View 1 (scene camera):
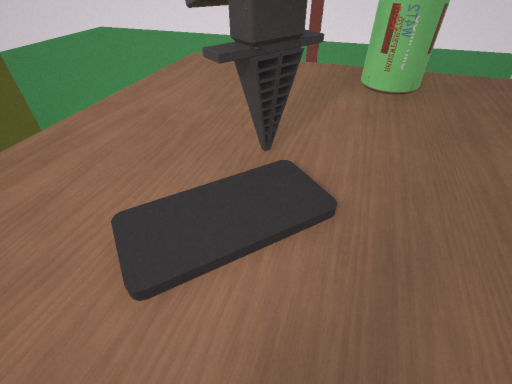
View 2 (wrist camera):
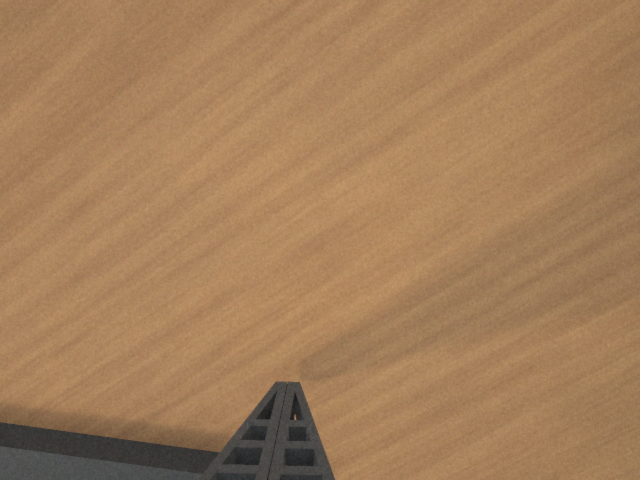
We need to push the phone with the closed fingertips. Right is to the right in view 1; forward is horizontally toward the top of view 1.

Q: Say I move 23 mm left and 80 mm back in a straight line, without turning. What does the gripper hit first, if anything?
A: The phone
